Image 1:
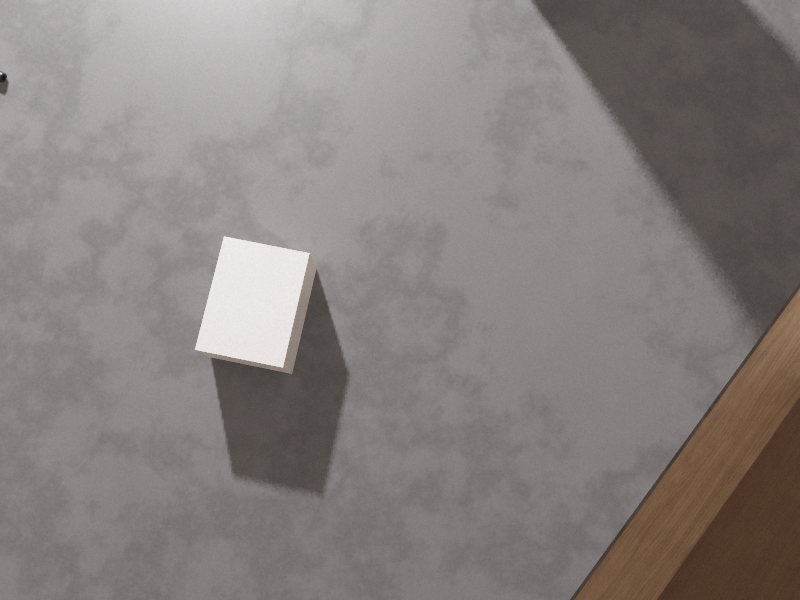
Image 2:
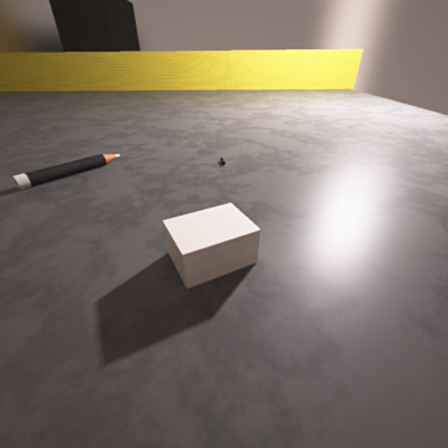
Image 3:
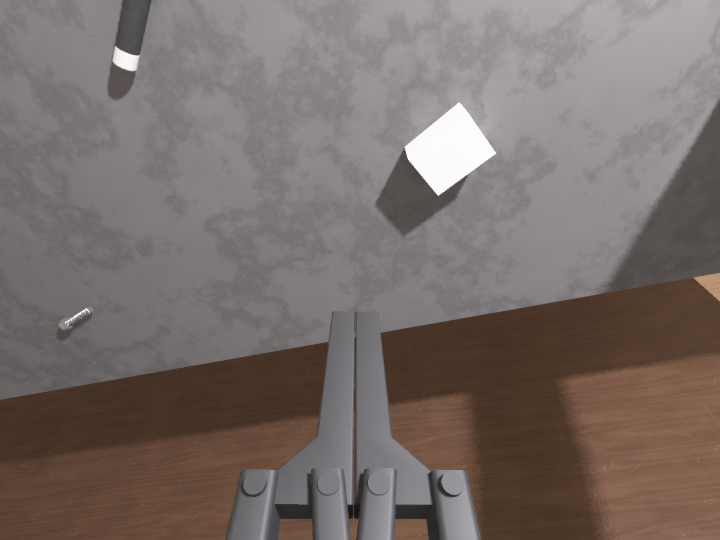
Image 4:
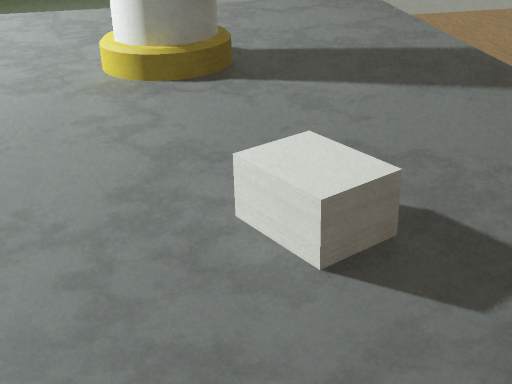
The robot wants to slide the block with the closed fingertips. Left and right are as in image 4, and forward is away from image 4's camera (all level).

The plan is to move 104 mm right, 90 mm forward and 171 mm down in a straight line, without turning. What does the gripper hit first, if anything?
Nothing
